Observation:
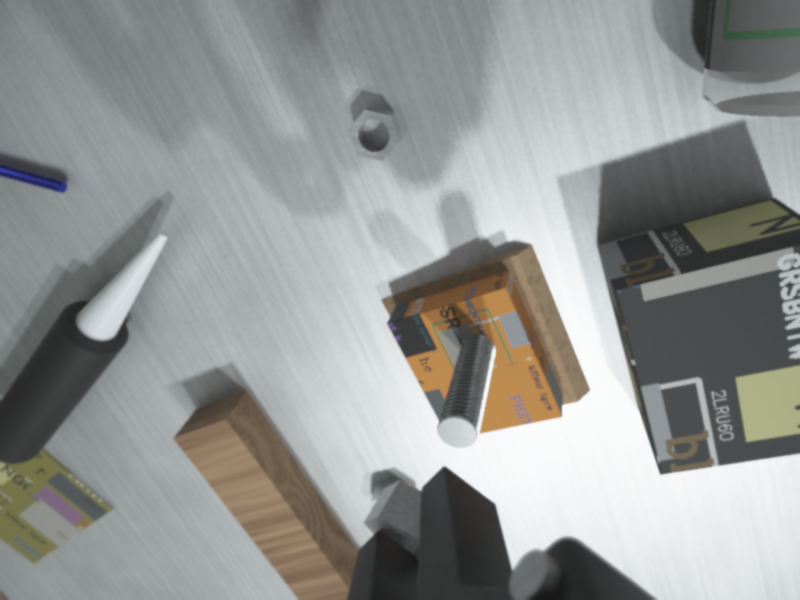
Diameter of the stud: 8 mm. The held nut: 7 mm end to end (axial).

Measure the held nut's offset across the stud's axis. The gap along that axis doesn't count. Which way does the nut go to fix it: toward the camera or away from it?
Toward the camera, 1.5 mm.
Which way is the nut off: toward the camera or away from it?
Away from the camera, 1.5 mm.
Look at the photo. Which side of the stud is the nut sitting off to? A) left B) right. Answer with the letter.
A
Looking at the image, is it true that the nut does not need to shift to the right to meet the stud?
No
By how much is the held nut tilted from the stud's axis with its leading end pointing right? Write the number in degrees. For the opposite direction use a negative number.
13
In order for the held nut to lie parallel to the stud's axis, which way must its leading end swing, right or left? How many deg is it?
13° left
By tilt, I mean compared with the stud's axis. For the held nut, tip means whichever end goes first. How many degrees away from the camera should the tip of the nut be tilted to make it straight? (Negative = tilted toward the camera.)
20°
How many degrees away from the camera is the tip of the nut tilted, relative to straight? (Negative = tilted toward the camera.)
-20°
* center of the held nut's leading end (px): [423, 506]
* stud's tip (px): [456, 433]
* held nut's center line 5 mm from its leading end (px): [408, 534]
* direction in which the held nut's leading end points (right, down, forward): [0.49, -0.66, 0.57]
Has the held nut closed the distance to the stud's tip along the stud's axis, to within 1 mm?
no
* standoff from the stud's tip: 17.3 mm
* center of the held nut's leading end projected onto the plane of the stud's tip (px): [443, 435]
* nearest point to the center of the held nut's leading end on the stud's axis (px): [439, 505]
